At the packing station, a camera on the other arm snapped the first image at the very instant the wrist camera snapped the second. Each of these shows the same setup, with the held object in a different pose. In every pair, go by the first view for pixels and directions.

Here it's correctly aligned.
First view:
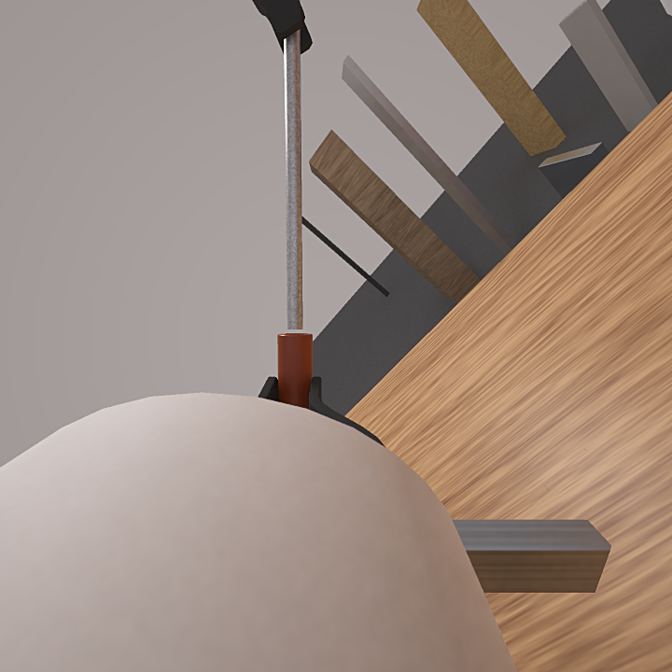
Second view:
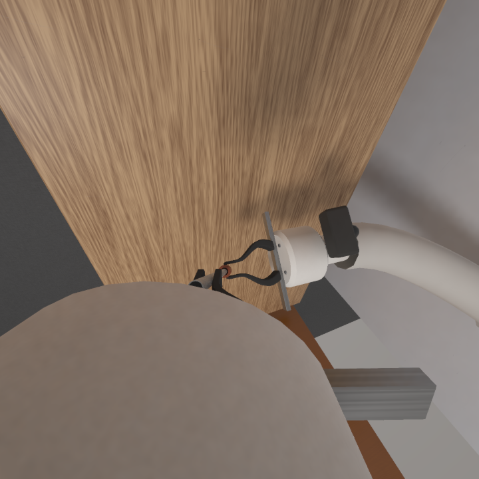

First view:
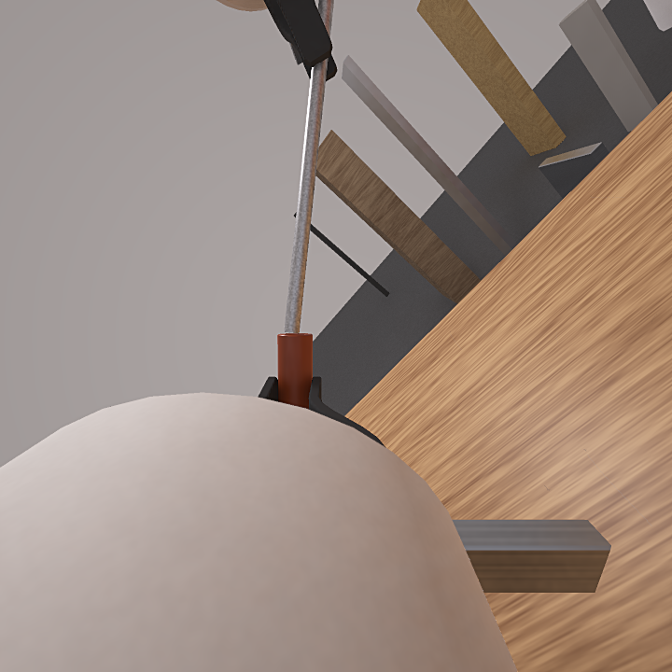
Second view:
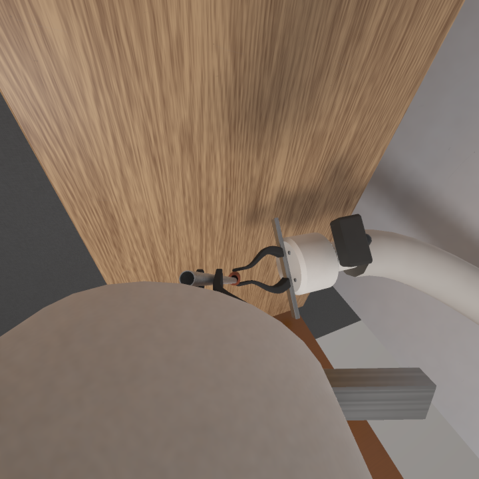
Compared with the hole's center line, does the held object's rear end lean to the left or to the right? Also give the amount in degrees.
right, 7°
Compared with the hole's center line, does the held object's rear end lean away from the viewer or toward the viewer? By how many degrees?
away, 4°
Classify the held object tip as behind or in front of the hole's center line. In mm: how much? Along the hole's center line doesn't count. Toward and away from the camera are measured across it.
0 mm

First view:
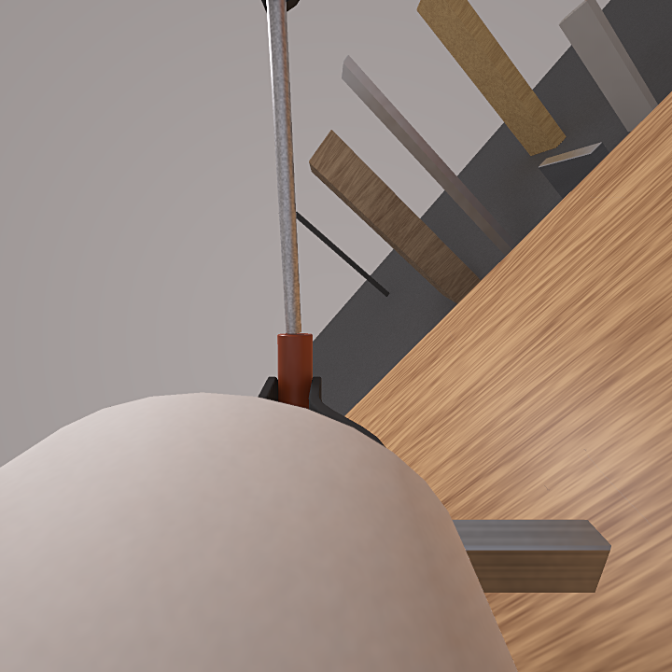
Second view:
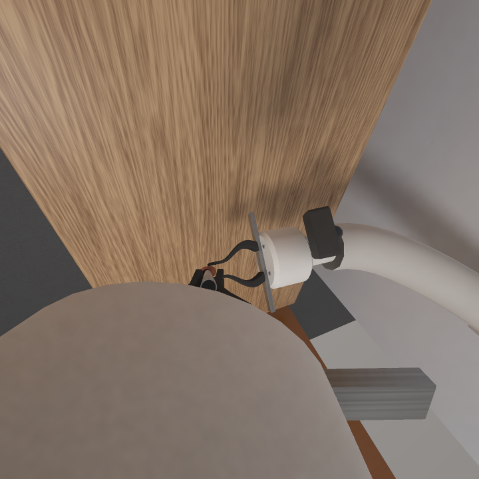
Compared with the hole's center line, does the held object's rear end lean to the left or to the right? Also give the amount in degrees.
left, 2°
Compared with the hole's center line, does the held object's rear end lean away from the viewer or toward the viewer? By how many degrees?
toward, 8°
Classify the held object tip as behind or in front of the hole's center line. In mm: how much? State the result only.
in front, 2 mm

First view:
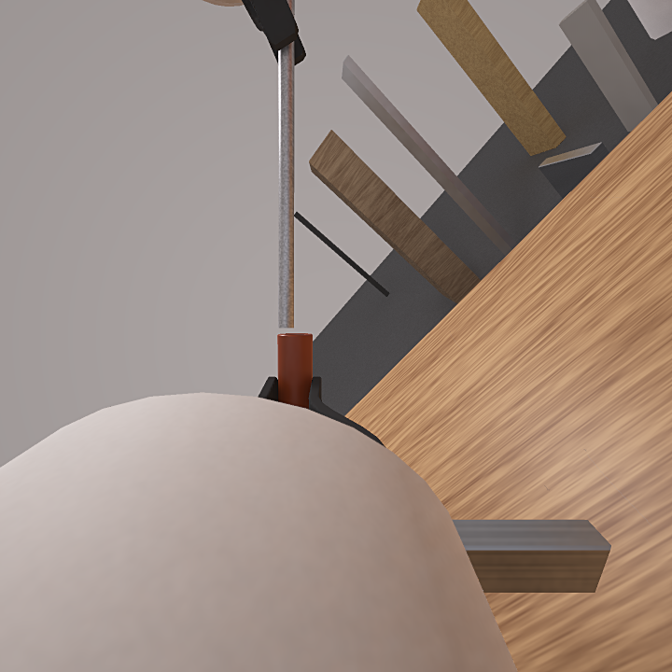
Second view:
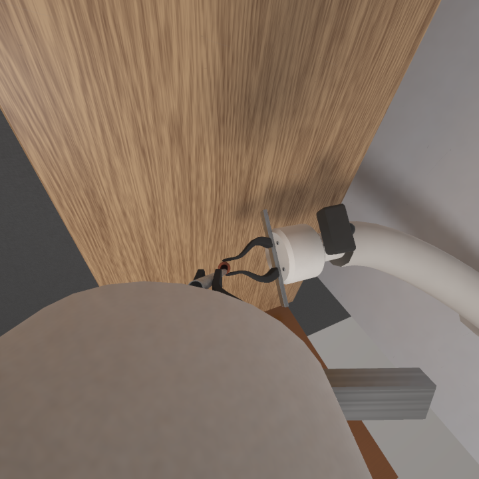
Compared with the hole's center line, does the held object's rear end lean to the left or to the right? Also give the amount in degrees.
right, 1°
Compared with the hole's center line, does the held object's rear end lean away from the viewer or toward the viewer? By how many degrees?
away, 2°
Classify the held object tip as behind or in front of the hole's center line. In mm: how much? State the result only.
behind, 1 mm

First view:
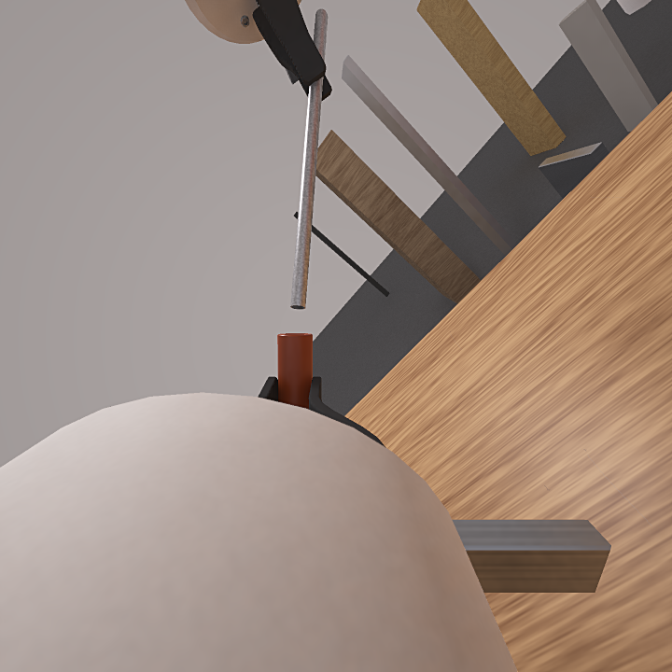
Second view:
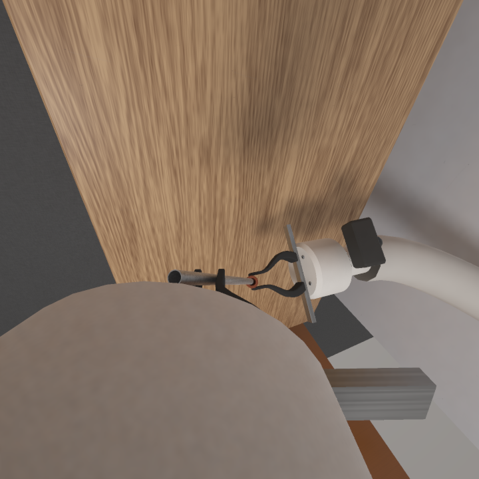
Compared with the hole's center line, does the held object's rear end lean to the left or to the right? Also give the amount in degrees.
right, 5°
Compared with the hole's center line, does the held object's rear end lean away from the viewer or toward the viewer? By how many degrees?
away, 13°
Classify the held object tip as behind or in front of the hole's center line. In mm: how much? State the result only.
behind, 2 mm
